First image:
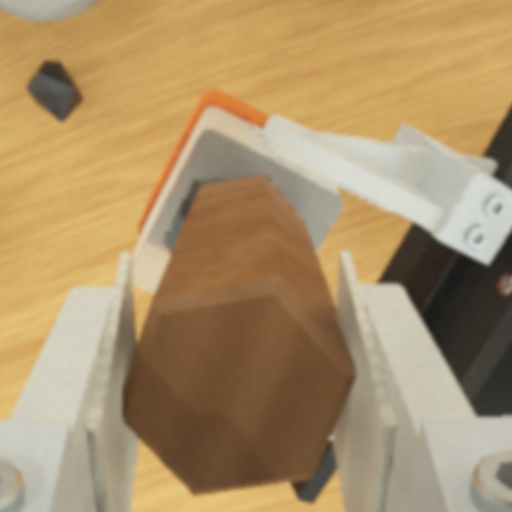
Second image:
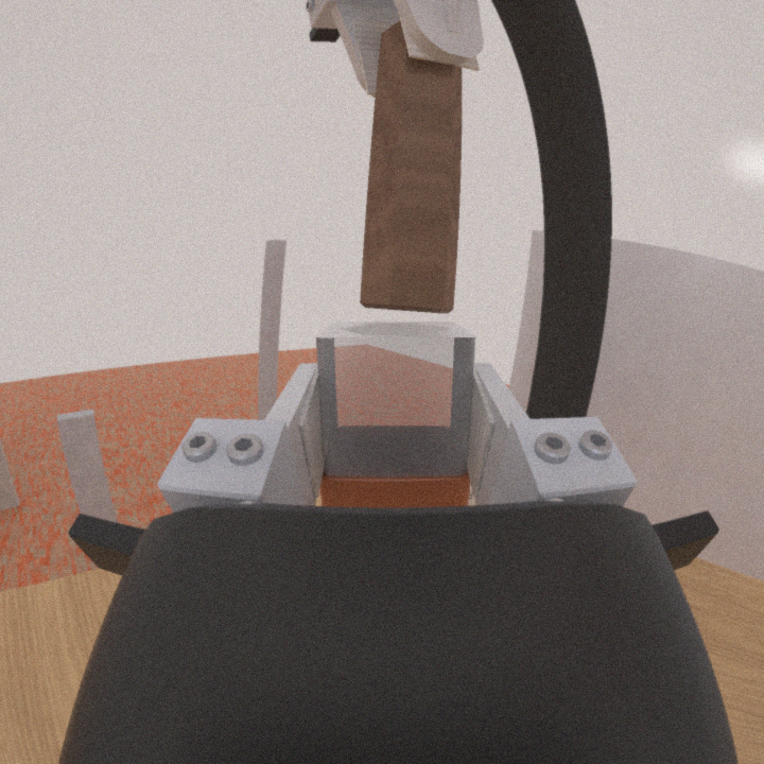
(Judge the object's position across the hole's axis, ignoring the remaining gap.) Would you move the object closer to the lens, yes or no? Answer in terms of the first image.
No
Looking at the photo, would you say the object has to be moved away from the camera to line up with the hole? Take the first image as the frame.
Yes
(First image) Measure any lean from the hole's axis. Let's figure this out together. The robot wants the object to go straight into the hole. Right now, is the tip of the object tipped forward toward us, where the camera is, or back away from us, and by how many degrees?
Back away from us, 5 degrees.
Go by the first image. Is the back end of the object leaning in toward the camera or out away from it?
toward
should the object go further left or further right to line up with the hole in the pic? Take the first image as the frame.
further left
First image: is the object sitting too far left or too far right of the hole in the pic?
too far right
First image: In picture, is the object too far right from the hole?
Yes
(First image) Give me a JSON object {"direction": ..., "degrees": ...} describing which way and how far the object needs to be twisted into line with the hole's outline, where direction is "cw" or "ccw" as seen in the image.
{"direction": "cw", "degrees": 8}
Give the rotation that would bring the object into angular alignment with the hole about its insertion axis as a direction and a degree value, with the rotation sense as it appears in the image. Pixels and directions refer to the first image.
clockwise 8 deg
